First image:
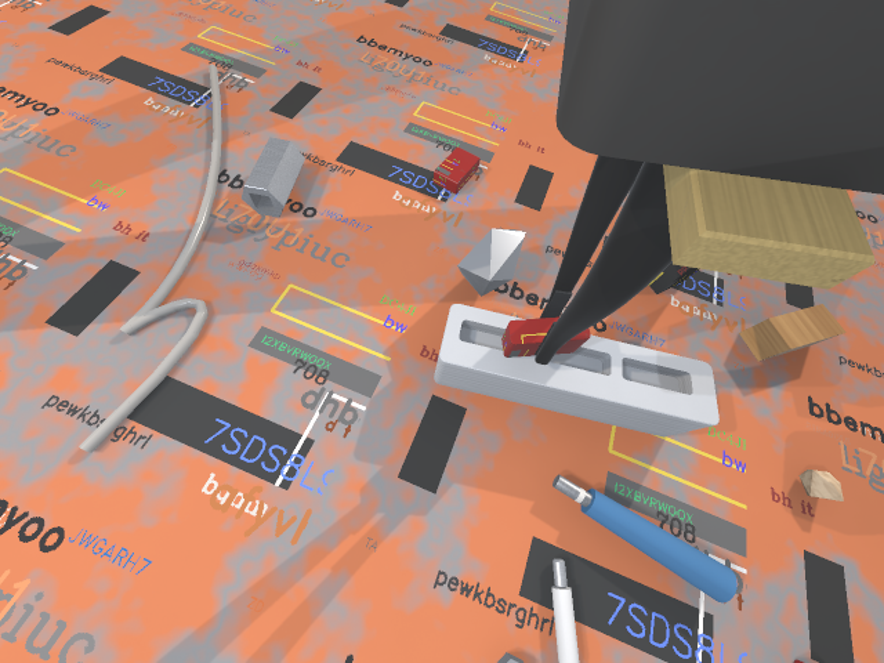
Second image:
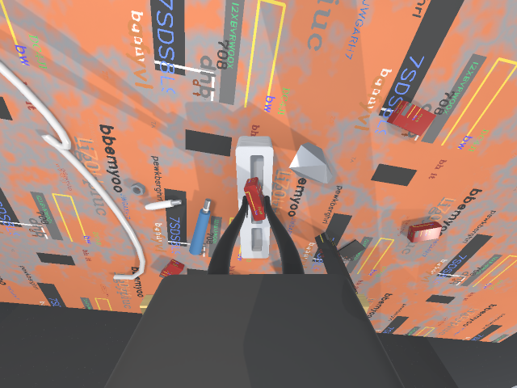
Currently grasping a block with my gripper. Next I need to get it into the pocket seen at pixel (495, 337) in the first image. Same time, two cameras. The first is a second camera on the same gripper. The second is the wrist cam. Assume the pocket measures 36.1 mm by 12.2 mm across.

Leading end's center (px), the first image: [537, 344]
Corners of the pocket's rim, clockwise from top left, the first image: [462, 318], [531, 335], [529, 357], [458, 340]
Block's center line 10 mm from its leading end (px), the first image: [543, 337]
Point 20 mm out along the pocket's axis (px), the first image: [506, 319]
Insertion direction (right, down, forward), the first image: [-0.10, 0.42, 0.90]
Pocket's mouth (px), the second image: [256, 173]
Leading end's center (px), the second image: [257, 194]
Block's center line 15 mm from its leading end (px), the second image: [255, 201]
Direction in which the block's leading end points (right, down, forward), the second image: [0.08, -0.44, 0.89]
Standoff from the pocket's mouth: 2.4 mm
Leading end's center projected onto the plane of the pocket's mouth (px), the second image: [257, 193]
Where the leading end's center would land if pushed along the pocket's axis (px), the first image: [536, 346]
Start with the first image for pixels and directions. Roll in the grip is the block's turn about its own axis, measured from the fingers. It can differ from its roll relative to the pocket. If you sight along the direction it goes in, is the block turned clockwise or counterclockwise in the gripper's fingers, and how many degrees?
Counterclockwise, 16 degrees
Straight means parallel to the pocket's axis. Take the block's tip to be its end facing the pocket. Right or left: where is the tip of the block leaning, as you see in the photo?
right
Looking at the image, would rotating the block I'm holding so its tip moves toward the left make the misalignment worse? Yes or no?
No
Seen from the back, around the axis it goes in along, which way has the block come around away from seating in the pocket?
Counterclockwise
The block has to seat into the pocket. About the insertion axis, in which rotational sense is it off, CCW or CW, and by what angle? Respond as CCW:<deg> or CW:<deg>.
CCW:16
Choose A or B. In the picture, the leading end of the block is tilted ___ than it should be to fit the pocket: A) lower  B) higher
B
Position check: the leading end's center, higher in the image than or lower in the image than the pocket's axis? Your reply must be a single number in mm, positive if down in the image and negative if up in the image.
+3.8
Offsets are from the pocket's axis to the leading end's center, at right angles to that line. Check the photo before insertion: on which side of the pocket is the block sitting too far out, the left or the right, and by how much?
The right, 20.5 mm
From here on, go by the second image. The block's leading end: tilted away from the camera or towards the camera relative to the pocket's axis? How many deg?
Away, 5°
